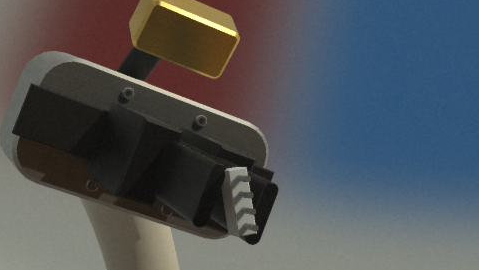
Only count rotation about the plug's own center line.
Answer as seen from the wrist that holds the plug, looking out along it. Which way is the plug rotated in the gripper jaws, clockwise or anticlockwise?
Clockwise
